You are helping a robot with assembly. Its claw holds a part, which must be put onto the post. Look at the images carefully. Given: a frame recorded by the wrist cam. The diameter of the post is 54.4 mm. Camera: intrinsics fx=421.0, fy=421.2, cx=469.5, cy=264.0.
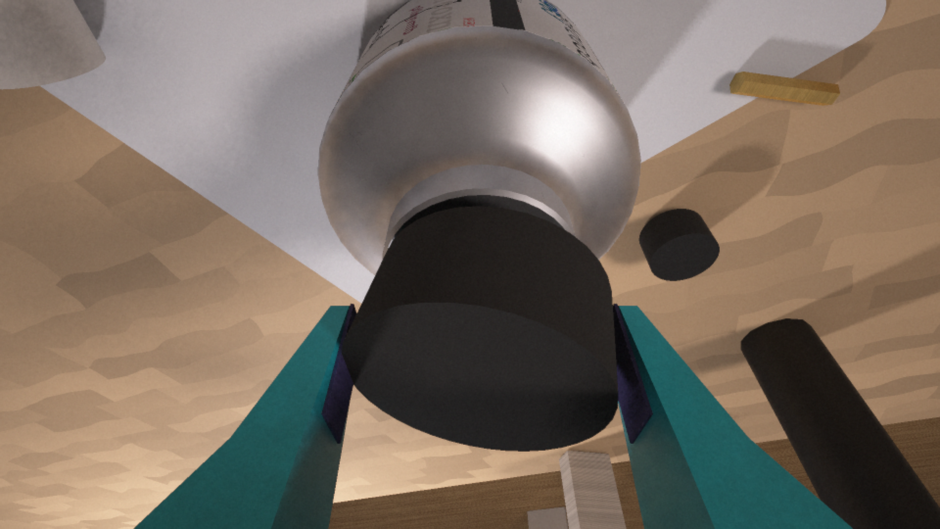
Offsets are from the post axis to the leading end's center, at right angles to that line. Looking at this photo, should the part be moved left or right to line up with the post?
It should be moved left.
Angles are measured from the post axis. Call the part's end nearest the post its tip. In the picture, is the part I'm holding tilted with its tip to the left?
No
